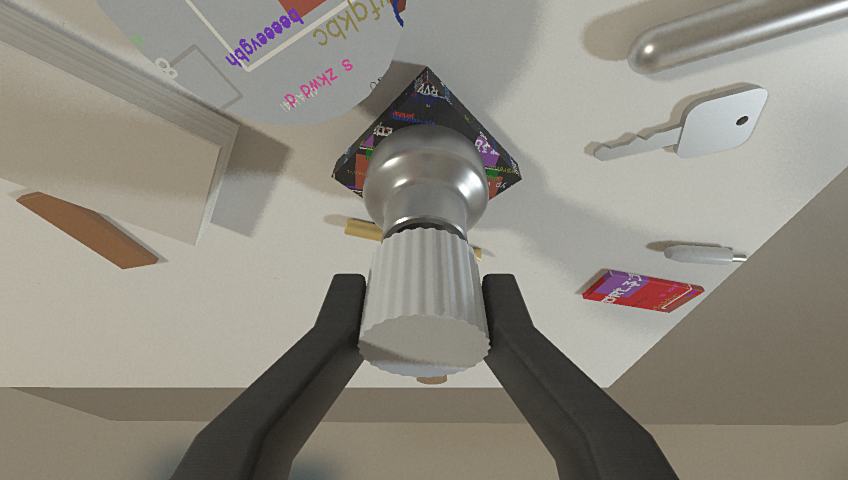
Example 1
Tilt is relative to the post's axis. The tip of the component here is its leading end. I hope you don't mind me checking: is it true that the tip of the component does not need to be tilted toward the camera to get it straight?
No
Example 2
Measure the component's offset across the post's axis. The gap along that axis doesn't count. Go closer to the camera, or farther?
Closer.
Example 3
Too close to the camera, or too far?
Too far.
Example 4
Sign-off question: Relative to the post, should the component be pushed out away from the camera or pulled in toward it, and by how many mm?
In toward the camera, 1.3 mm
